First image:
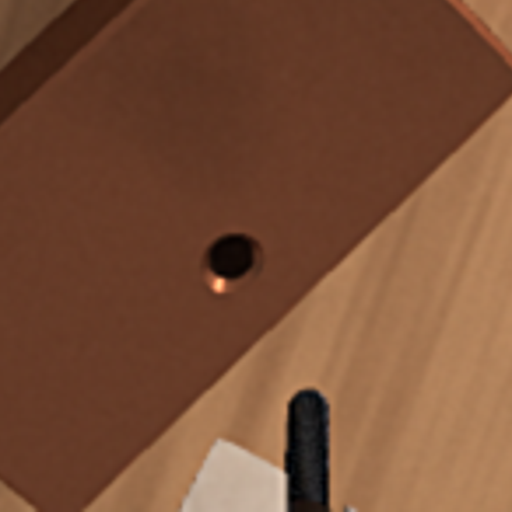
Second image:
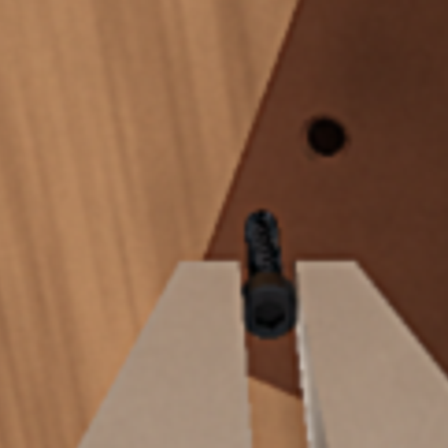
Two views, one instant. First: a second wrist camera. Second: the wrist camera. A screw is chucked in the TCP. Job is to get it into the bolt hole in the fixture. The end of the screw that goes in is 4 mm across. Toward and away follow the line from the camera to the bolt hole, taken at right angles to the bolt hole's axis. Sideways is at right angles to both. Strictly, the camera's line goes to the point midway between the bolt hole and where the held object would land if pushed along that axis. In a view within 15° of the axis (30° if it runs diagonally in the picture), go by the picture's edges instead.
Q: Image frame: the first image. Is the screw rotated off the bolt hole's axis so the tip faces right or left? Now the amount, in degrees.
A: Right, 10°
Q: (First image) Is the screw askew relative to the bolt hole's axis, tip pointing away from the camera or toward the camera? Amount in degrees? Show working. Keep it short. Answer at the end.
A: Tip at (308, 408)
10 mm back along its center line: (306, 467)
If it were straight, that would be at (332, 479)
The difference has a component of 18.8 px toward the camera
At about 10.19 px/mm, that's 18.8 / 10.19 = 1.8 mm
Its tail end leans asin(1.8 / 10) = 10° that way, so its tip points away from the camera
Final answer: Away, 10°
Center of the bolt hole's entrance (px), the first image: (232, 262)
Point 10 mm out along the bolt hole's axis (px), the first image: (247, 312)
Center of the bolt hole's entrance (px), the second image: (324, 139)
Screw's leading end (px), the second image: (261, 224)
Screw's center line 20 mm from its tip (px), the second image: (267, 297)
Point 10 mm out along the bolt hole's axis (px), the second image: (310, 165)
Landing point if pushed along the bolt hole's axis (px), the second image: (306, 149)
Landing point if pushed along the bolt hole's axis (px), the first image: (258, 258)
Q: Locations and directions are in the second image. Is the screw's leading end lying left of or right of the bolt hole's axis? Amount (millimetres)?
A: Left, 1.4 mm
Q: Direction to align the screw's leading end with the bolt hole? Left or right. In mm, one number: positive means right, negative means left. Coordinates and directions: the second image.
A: 1.4
